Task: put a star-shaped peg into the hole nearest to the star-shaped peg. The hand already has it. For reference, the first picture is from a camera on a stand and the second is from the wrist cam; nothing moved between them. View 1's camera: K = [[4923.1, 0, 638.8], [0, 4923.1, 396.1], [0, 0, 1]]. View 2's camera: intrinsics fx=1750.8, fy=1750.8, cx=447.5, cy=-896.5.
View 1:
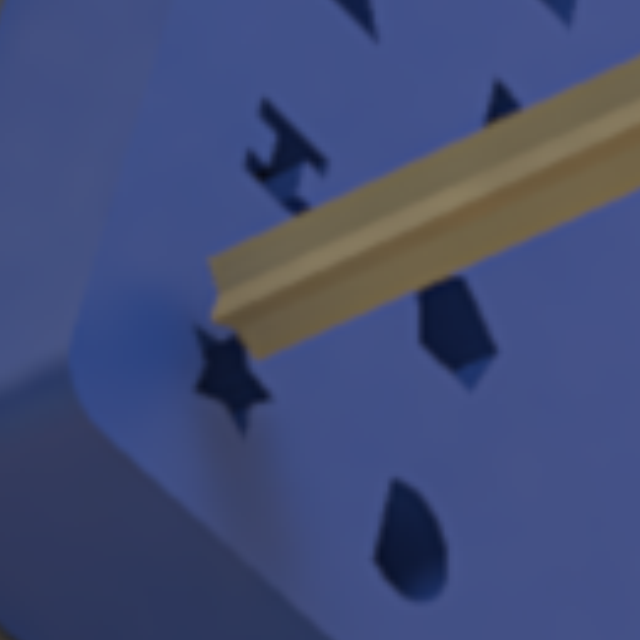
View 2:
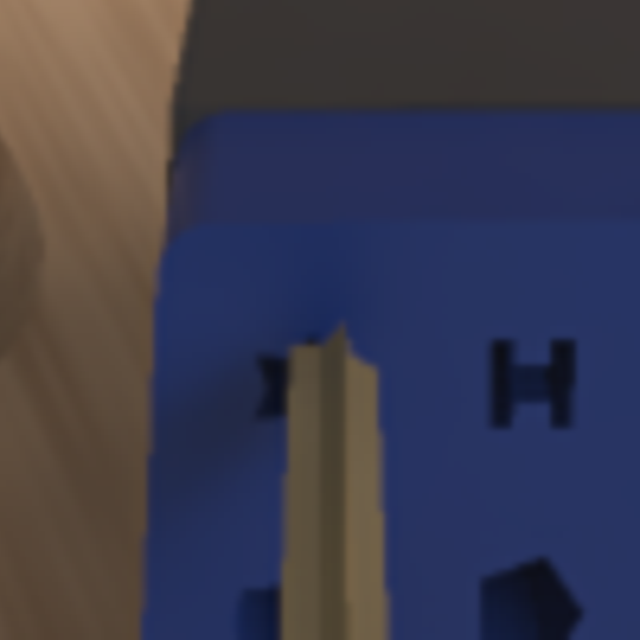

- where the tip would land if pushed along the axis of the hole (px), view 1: [209, 320]
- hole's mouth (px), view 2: [296, 387]
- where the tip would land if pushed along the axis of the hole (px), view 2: [329, 350]
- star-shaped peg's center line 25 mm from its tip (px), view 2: [329, 591]
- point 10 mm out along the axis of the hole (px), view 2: [294, 465]
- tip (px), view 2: [329, 370]
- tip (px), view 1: [239, 306]
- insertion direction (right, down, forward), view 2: [-0.07, 0.08, 0.99]
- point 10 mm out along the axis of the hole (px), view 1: [340, 326]
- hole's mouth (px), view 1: [229, 376]
